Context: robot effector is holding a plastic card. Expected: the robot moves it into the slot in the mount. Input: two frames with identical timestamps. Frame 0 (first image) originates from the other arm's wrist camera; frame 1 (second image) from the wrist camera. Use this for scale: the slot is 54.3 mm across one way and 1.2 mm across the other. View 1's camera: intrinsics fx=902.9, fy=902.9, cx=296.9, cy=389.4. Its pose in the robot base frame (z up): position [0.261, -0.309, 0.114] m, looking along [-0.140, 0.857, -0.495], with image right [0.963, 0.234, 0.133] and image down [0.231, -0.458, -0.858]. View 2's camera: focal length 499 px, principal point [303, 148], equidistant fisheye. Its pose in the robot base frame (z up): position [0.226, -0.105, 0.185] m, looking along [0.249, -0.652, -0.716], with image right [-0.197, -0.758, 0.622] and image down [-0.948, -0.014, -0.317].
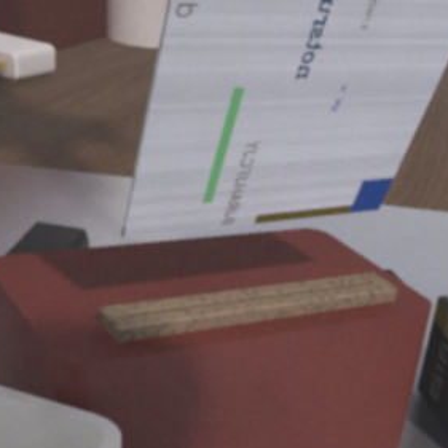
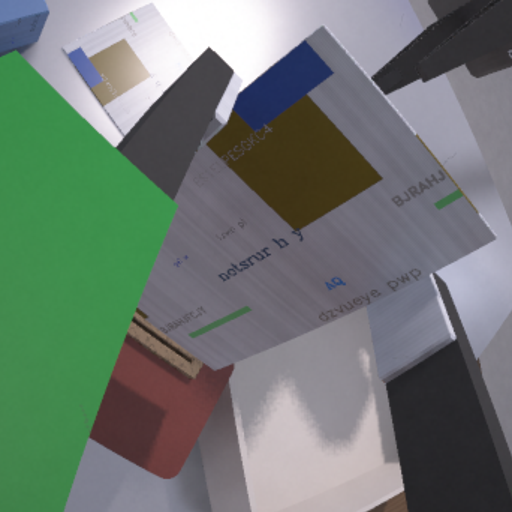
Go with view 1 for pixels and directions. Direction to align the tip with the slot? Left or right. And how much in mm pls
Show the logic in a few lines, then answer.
Tip at [260, 222], slot at [259, 296]
Gap along the axis ≈ 14.9 mm
Pushed straight in, it lands at [251, 295]
Its miss has a component of 8.7 px left
Scale that way ≈ 5.18 px/mm
Offset = 8.7 / 5.18 = 1.7 mm
=> 1.7 mm right
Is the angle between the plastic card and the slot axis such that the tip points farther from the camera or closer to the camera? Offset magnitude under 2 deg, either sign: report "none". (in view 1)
Farther
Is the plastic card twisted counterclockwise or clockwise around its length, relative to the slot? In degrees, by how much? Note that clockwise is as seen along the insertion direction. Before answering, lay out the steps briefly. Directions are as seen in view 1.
Across its tip, its midline runs from [129, 236] to [371, 209]
Matched to the slot, that would run from [130, 237] to [371, 209]
So it's rolled about 0°
=> 0 deg
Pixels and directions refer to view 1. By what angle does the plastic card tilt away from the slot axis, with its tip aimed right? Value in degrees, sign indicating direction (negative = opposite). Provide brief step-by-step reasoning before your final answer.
Tip at [260, 222]
30 mm back along its center line: [308, 81]
If it were straight, that would be at [280, 52]
The difference has a component of 31.1 px right
At about 6.08 px/mm, that's 31.1 / 6.08 = 5.1 mm
Its tail end leans asin(5.1 / 30) = 10° that way, so its tip points left
=> -10
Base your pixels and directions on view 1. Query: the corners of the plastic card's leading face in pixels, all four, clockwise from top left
[128, 234], [370, 208], [372, 211], [130, 238]
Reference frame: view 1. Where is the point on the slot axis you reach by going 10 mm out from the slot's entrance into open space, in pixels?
[265, 248]
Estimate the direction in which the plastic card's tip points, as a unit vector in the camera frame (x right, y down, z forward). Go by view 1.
[-0.29, 0.62, 0.73]
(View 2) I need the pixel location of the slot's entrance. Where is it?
[121, 310]
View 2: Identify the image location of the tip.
[140, 314]
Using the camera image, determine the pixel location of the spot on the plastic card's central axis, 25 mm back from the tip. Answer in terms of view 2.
[198, 281]
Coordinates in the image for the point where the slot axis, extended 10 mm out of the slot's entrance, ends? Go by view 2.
[132, 309]
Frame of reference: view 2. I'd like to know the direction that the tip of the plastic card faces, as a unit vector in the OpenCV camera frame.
[-0.74, 0.52, 0.43]
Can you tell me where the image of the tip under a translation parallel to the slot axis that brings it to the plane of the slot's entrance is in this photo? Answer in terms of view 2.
[123, 316]
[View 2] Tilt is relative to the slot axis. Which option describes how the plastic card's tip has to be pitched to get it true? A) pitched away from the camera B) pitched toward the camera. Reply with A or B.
A
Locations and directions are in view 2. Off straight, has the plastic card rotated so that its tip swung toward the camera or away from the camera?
Toward the camera
